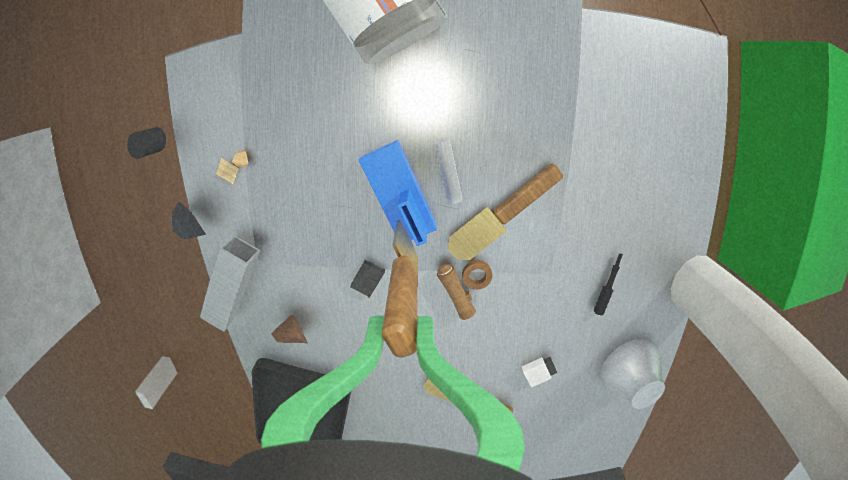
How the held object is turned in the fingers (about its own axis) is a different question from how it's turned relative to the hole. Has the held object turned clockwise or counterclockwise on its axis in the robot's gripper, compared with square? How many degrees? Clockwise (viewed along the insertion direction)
counterclockwise, 24 degrees
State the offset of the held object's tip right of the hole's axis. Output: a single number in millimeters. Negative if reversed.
-2.2
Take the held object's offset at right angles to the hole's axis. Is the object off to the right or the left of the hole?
It's off to the left.
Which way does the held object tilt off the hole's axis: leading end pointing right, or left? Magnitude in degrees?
0 degrees
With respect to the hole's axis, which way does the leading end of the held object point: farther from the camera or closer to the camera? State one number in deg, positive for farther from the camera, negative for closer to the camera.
2
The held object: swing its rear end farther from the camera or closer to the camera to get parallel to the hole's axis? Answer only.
farther
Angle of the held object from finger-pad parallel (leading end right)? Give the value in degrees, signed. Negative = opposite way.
-1
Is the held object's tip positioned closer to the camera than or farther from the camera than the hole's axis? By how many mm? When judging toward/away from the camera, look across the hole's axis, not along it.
closer, 0.9 mm
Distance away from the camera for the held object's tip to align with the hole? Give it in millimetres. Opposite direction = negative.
0.9
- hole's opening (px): (412, 224)
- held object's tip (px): (407, 235)
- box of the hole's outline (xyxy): [401, 204, 423, 242]
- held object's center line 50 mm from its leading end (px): (405, 268)
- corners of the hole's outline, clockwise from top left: (401, 206), (405, 204), (423, 241), (418, 242)
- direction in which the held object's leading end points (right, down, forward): [-0.01, -0.36, 0.93]
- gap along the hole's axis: 23.0 mm
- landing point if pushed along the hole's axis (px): (409, 222)
